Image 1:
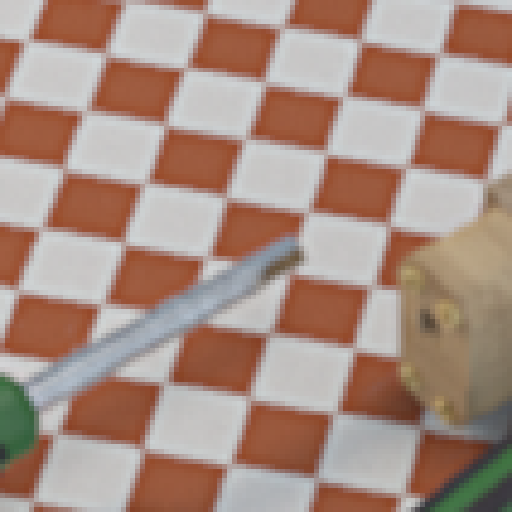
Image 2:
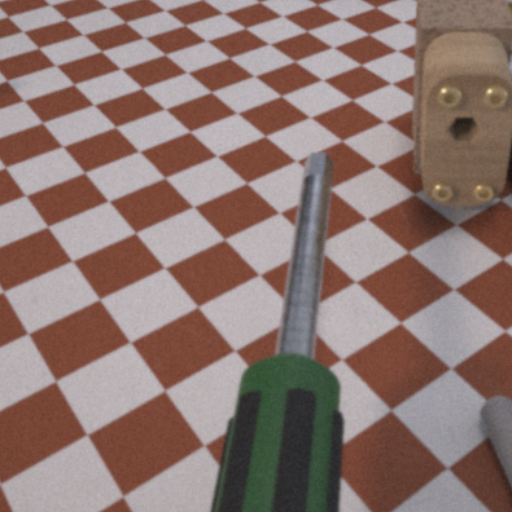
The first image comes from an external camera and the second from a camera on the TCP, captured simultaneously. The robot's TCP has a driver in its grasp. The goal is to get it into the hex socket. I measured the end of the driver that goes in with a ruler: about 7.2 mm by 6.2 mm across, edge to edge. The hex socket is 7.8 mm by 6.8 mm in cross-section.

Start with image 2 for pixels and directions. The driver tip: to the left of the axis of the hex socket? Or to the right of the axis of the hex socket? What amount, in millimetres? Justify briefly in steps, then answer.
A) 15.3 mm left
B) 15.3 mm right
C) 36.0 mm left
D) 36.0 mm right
Leading end at (319, 161), hex socket at (464, 130)
Gap along the axis ≈ 4.6 mm
Pushed straight in, it lands at (320, 150)
Its miss has a component of 143.4 px left
Scale that way ≈ 3.98 px/mm
Offset = 143.4 / 3.98 = 36.0 mm
Answer: C
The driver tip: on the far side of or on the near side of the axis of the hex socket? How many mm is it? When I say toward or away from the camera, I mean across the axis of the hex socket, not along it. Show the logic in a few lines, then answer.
Image 2: leading end at (319, 161), hex socket at (464, 130)
Image 1: leading end at (297, 249), hex socket at (429, 327)
Let g be the gap along the axis, d the offset away from image 2's camera, and s the offset to the right in image 2
s ≈ -36.0 mm
In image 2 it looks 2.1 mm out along the axis: 0.56 g + 0.82 d + 0.15 s = 2.1
In image 1 it looks 14.8 mm out along the axis: 0.91 g + 0.35 d - 0.24 s = 14.8
Solving: g = 4.4 mm, d = 6.1 mm
Answer: far side, 6.1 mm
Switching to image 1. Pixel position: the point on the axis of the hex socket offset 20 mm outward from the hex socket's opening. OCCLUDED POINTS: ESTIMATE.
(347, 374)
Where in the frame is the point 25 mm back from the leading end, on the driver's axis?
(195, 306)
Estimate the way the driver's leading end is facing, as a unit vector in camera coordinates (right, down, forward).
[0.74, -0.49, 0.46]
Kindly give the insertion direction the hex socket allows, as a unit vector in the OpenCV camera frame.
[0.74, -0.49, 0.46]
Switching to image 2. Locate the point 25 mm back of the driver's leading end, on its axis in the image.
(311, 227)
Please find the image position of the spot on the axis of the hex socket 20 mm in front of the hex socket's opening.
(471, 179)
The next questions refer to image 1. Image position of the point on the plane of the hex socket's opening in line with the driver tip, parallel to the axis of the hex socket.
(316, 239)
